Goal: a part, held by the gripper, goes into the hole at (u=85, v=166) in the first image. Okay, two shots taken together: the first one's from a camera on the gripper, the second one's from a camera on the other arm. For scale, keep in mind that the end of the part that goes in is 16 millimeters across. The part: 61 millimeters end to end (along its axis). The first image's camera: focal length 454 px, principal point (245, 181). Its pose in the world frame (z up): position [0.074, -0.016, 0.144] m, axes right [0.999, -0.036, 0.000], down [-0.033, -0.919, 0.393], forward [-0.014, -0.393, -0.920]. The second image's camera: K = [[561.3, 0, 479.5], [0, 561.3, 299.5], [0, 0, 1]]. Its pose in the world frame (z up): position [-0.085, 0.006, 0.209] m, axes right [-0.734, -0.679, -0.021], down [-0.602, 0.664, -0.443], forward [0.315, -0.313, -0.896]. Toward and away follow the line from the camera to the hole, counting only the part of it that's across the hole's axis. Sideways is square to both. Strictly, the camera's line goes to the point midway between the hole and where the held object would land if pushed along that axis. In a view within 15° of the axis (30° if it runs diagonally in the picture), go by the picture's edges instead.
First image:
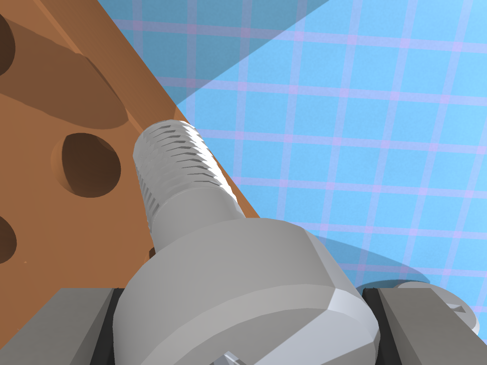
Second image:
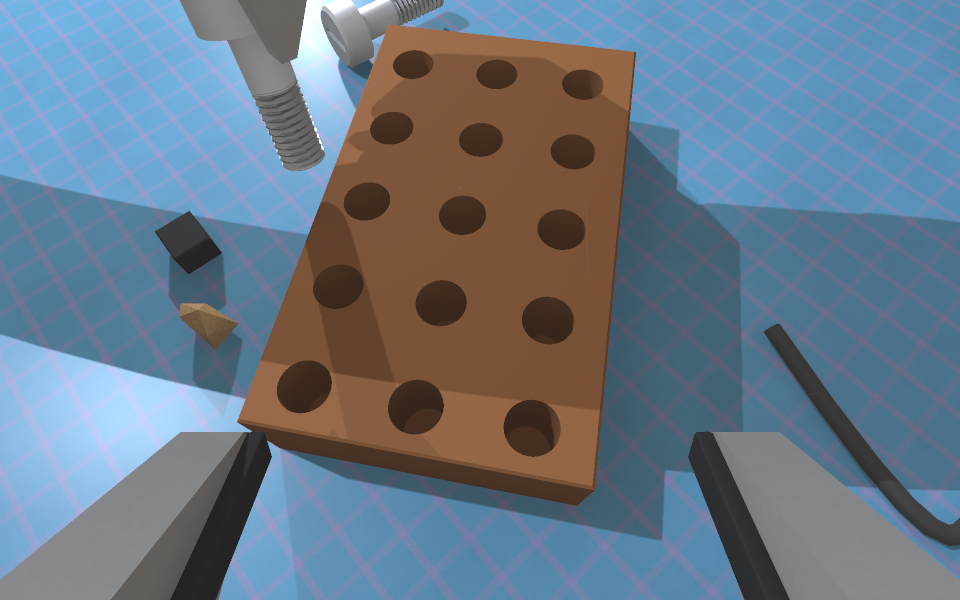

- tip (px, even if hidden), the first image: (169, 151)
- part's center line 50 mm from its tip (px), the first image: (235, 322)
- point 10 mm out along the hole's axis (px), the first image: (71, 182)
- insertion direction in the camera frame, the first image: [0.00, -0.39, 0.92]
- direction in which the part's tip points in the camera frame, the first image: [-0.31, -0.50, 0.81]
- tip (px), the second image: (304, 160)
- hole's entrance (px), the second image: (366, 201)
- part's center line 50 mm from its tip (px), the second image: (244, 14)
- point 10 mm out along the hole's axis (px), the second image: (361, 184)
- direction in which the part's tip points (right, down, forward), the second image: [0.14, 0.70, 0.70]
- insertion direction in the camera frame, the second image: [0.02, 0.44, 0.90]
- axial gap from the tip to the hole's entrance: 10.7 mm
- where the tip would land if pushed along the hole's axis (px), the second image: (313, 178)
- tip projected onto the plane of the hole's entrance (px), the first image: (176, 136)
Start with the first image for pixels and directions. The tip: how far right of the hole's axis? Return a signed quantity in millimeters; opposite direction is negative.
+22.7
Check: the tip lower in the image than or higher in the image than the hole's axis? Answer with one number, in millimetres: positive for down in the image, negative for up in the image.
-7.6
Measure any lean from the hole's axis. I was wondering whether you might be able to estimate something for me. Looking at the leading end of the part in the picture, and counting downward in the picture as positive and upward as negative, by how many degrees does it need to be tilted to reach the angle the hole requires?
+8°
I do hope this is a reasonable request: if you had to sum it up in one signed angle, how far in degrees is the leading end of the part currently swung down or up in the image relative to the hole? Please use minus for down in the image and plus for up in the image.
+8°
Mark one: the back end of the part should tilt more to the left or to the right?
left
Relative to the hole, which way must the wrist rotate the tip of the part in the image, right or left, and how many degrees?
Right, 18 degrees
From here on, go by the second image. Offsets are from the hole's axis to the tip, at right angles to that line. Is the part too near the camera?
No
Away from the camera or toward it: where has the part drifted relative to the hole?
Away from it
